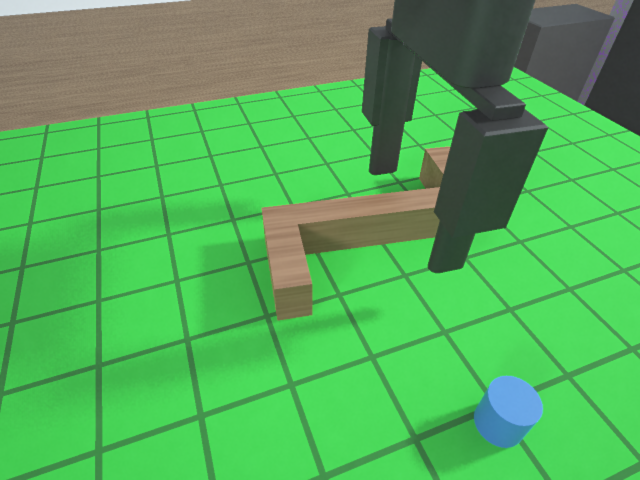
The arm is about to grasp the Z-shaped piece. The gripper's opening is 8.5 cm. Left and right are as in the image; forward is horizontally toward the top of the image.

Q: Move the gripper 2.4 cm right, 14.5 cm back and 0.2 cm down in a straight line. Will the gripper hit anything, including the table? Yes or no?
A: No
